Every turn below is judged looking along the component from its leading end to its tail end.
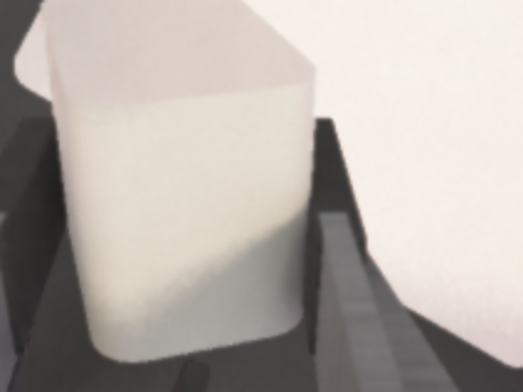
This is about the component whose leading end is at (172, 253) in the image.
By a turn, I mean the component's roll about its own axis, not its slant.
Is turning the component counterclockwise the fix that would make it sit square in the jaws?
yes

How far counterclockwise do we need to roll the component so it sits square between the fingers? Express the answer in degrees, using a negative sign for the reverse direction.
16
